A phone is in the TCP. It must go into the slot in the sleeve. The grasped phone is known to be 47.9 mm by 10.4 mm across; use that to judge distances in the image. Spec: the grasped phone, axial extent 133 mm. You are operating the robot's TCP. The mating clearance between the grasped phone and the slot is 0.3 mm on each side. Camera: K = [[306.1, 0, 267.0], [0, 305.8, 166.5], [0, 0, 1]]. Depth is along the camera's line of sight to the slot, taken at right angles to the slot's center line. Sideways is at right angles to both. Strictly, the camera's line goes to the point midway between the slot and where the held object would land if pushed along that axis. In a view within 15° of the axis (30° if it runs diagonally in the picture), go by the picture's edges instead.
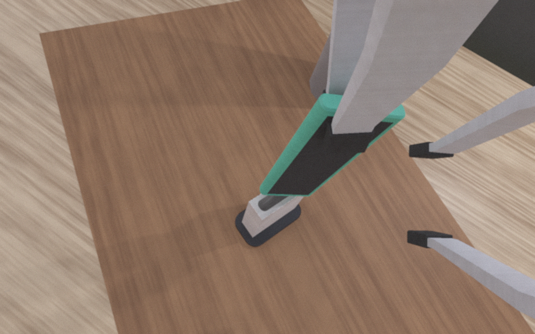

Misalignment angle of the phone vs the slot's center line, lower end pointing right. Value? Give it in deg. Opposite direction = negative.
-5.0

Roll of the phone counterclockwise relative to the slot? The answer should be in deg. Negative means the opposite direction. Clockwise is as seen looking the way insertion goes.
-33.4

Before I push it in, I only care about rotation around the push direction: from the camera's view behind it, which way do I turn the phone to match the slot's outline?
Counterclockwise

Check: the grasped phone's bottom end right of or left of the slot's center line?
Right

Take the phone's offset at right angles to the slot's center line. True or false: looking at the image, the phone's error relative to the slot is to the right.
True

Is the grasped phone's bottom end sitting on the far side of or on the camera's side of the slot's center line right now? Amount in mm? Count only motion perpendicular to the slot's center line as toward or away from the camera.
Far side, 3.6 mm

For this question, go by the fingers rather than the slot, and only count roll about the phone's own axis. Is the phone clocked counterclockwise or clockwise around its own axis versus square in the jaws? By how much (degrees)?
Counterclockwise, 1.4 degrees

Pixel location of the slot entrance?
[281, 193]

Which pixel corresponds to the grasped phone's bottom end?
[285, 190]

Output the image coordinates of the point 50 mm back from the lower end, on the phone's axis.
[305, 169]

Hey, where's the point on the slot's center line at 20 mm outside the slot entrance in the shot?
[286, 185]

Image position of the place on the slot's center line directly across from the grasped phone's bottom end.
[281, 192]

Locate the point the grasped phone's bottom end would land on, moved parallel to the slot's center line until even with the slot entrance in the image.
[285, 191]

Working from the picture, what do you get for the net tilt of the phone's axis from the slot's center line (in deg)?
5.0 degrees
